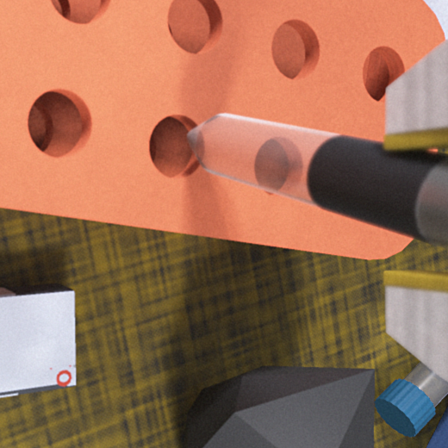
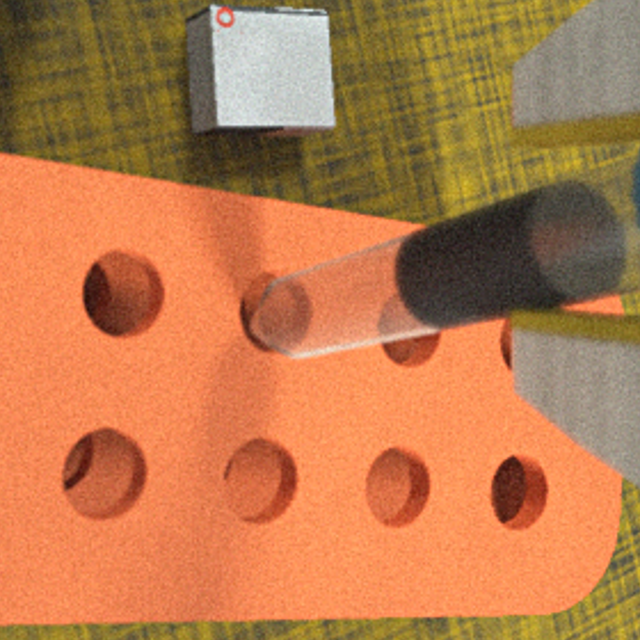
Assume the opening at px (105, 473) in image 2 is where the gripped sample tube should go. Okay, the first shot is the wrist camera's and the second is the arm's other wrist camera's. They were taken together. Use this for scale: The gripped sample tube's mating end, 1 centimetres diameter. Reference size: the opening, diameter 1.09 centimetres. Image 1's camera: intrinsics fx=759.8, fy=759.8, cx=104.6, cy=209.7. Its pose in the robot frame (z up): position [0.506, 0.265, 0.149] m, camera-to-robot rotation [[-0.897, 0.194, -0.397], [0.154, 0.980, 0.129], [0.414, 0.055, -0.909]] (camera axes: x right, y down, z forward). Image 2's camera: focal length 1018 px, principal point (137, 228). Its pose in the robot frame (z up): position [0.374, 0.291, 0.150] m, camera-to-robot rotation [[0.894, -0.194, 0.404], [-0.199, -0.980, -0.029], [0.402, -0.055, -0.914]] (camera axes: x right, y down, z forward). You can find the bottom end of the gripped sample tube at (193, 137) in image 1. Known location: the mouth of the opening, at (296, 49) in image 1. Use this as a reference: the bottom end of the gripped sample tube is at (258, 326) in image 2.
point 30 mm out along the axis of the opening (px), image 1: (427, 21)
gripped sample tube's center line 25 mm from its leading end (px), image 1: (285, 160)
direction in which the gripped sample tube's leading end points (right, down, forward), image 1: [-0.42, -0.22, 0.88]
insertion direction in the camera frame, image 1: [-0.41, -0.05, 0.91]
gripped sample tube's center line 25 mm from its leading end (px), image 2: (372, 295)
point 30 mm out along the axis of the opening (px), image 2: (226, 527)
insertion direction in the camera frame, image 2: [-0.40, 0.05, 0.91]
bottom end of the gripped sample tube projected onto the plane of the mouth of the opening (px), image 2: (257, 326)
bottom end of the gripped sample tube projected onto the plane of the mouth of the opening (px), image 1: (191, 137)
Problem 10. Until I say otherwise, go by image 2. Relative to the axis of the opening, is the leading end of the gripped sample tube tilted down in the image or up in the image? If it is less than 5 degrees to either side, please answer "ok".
down
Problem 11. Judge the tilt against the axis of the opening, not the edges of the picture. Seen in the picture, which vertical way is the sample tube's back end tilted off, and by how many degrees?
Up, 9°
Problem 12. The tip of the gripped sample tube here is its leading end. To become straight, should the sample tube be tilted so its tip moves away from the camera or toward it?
It should be tilted so its tip moves toward the camera.
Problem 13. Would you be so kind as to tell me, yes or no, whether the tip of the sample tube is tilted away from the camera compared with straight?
Yes
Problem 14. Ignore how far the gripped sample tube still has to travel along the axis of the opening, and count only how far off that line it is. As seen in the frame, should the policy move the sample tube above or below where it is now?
Below
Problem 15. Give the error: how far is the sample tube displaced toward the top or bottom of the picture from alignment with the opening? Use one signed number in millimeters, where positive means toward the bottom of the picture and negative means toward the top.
-21.6 mm
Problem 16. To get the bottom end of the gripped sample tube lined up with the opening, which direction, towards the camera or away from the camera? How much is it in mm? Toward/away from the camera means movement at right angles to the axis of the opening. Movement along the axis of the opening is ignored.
16.5 mm towards
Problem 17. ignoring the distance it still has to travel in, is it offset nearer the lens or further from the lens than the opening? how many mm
further from the lens, 16.5 mm
